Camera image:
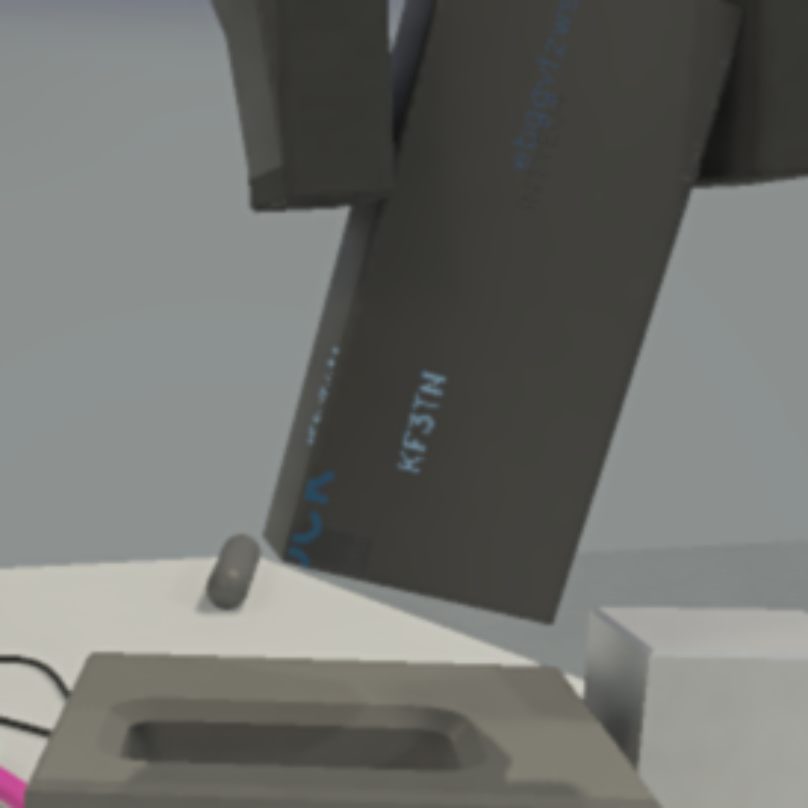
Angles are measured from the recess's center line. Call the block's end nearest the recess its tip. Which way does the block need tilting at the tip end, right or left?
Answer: Right

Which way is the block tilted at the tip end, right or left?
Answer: Left

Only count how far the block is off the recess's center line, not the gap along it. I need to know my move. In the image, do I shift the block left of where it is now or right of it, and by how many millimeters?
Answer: Left of it, 11 mm

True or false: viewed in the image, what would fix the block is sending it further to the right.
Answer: False

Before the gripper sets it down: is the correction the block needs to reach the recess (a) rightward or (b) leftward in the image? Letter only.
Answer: b

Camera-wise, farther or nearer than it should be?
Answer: Farther

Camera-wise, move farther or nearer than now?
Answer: Nearer
